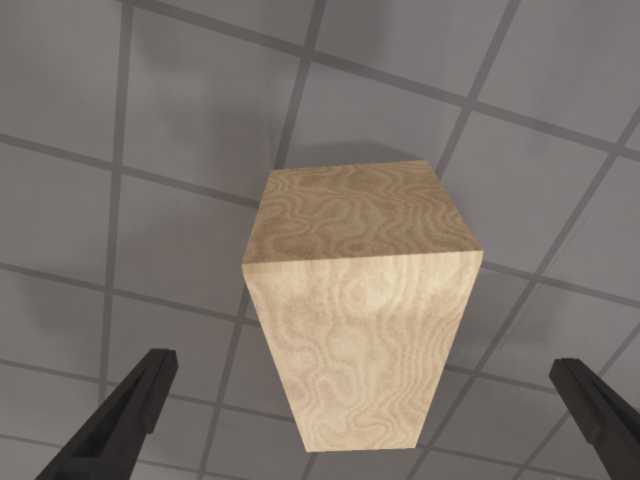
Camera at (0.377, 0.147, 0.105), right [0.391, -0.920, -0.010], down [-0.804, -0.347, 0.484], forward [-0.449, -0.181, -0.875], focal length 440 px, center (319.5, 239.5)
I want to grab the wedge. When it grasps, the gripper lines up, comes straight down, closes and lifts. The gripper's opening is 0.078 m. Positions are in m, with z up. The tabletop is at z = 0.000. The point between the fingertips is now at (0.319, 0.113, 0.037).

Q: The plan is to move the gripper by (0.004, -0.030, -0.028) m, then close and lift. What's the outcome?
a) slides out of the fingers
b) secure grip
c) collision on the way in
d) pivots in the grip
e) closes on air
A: c

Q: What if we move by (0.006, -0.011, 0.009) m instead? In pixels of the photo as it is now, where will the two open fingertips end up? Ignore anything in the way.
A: (228, 385) and (637, 395)

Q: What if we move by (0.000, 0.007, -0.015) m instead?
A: (165, 301) and (495, 309)
